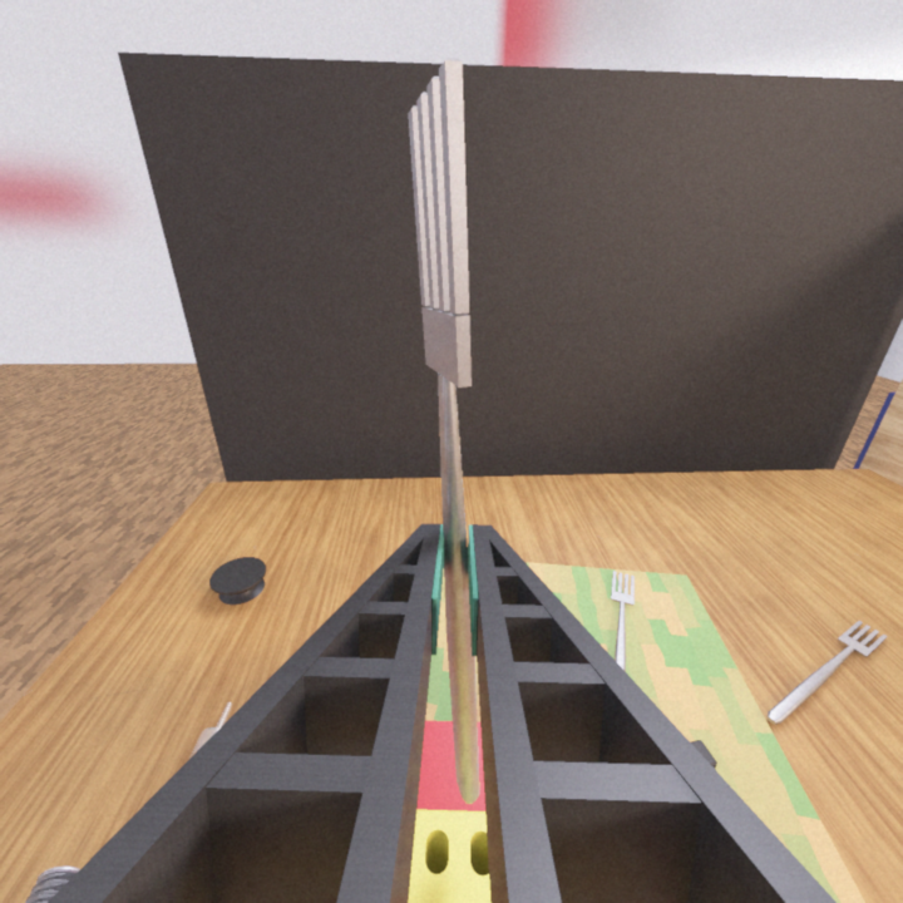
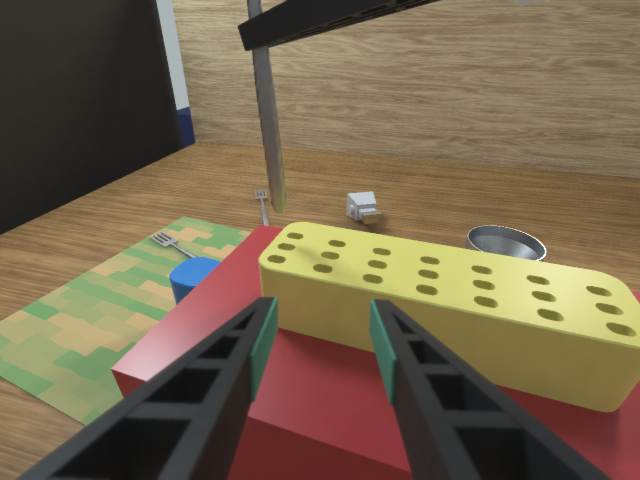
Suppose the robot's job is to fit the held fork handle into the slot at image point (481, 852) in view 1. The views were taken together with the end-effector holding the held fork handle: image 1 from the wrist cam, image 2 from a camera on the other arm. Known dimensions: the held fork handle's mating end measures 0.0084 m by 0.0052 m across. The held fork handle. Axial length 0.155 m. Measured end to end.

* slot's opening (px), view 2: [295, 235]
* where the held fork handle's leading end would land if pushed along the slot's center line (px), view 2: [281, 237]
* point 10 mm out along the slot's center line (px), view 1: [483, 834]

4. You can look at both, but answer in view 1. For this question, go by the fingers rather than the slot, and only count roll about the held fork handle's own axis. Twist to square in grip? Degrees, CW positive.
+19°

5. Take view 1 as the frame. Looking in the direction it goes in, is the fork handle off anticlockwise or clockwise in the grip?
anticlockwise

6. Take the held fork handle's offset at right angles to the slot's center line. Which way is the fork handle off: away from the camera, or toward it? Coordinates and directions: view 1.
away

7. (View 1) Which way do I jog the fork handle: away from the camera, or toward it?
toward

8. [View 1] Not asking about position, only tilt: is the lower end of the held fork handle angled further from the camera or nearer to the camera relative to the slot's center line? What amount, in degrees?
2 degrees nearer

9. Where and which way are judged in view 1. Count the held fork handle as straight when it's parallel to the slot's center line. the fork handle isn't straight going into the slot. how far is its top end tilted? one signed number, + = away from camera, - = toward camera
+2°
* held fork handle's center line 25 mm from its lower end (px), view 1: [465, 734]
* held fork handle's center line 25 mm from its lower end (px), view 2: [274, 166]
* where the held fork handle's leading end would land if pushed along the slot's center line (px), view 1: [466, 824]

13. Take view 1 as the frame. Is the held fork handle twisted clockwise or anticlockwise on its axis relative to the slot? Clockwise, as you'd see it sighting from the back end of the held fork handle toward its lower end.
anticlockwise
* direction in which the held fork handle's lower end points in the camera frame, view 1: [0.05, 0.92, 0.40]

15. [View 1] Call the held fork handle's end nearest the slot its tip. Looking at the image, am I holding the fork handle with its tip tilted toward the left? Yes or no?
No

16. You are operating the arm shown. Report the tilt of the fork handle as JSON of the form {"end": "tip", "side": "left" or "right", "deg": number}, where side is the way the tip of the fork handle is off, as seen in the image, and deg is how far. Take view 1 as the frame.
{"end": "tip", "side": "right", "deg": 4}
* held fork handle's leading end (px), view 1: [468, 793]
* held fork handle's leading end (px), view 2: [280, 211]

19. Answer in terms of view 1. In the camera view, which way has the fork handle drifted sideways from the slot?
To the left
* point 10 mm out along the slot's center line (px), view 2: [294, 219]
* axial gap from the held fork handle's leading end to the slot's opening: 16.0 mm
